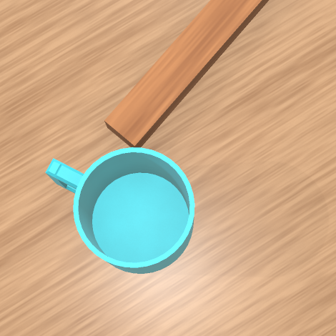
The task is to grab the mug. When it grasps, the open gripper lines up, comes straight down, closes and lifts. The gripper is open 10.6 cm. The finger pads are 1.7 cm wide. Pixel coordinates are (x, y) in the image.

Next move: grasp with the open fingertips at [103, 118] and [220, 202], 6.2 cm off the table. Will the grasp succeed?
No
